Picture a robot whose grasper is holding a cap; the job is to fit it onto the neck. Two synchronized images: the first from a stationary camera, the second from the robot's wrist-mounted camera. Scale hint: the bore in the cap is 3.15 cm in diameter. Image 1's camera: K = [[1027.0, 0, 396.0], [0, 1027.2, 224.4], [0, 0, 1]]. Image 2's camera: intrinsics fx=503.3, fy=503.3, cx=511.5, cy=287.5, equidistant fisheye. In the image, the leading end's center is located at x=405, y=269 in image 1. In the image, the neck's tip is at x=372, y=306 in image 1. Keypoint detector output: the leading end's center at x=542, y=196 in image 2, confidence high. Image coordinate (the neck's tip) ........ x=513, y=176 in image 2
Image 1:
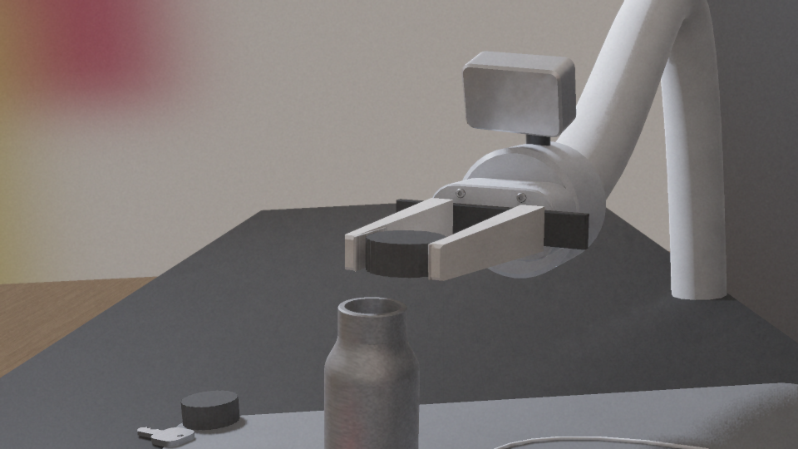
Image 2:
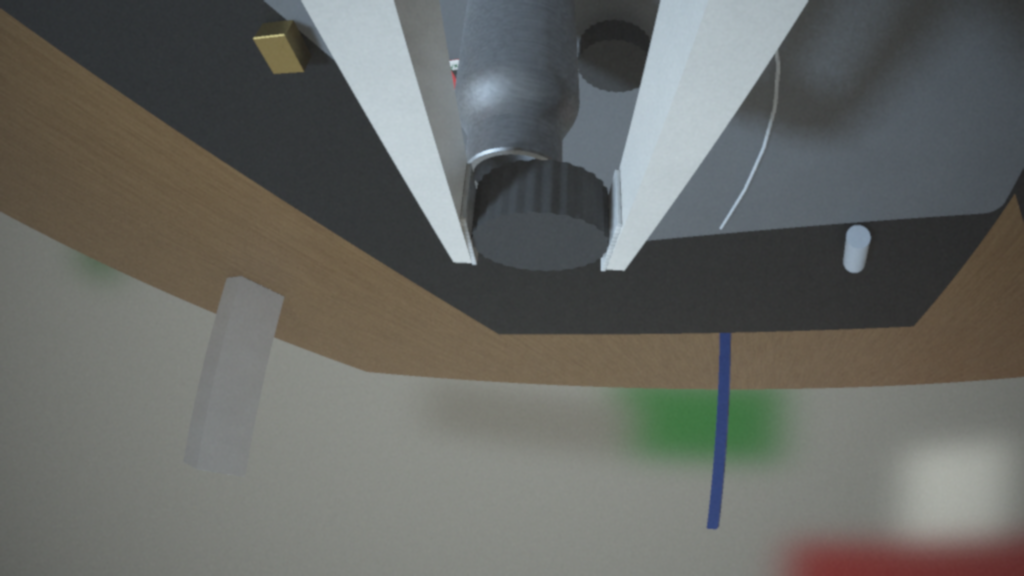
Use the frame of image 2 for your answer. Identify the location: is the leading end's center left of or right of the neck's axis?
right
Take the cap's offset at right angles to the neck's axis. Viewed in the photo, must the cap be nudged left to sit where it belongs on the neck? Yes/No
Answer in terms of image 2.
Yes
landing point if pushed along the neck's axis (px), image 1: x=405, y=301
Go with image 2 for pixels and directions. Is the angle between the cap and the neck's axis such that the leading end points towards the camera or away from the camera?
away
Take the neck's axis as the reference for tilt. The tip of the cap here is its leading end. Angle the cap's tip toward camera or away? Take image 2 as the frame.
toward
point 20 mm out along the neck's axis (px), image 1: x=373, y=261
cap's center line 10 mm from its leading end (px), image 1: x=406, y=247
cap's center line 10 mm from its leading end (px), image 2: x=540, y=229
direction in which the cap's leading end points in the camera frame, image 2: [0.06, -0.94, 0.34]
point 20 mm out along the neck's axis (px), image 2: x=510, y=235
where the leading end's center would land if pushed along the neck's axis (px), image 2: x=542, y=151
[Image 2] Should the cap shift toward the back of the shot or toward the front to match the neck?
Toward the back
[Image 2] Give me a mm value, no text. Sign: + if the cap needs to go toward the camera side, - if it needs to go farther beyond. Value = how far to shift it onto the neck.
-14.4
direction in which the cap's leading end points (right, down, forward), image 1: [-0.01, 0.99, 0.16]
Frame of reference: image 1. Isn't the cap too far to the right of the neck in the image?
Yes
